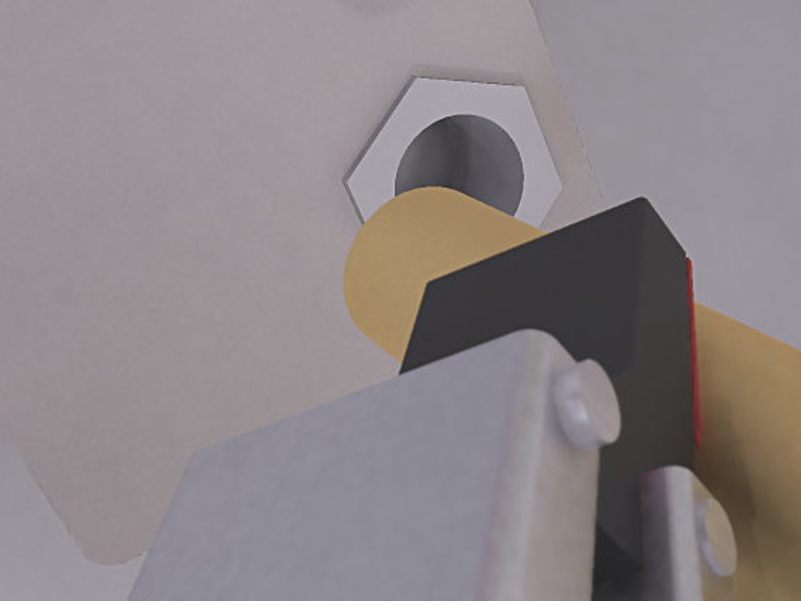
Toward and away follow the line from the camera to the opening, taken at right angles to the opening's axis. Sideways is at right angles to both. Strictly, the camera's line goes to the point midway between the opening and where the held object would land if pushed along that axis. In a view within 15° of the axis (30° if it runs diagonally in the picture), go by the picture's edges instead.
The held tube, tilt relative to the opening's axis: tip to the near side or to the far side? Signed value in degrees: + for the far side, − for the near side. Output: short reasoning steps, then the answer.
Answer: If it were straight, the held tube would be seen about 28° from end-on
It's seen about 33° from end-on
Its tail end leans 33 - 28 = 5° to the far side, so its tip points to the near side
=> -5

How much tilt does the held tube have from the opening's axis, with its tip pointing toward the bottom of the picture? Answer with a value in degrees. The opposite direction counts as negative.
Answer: -2

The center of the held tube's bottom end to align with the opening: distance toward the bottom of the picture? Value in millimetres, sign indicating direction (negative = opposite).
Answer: -12.7

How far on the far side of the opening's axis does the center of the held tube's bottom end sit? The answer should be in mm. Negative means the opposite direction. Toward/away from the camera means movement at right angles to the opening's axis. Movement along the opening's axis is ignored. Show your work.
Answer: Tip at (423, 269), opening at (461, 185)
Gap along the axis ≈ 39.4 mm
Pushed straight in, it lands at (311, 210)
Its miss has a component of 125.2 px to the near side
Scale that way ≈ 5.87 px/mm
Offset = 125.2 / 5.87 = 21.3 mm
=> -21.3

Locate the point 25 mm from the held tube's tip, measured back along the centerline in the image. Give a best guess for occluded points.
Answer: (536, 337)

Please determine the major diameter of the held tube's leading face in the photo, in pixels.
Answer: 173

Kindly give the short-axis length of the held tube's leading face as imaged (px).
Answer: 142

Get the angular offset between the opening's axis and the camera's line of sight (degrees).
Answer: 28

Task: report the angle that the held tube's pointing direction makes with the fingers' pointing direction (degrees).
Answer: 45
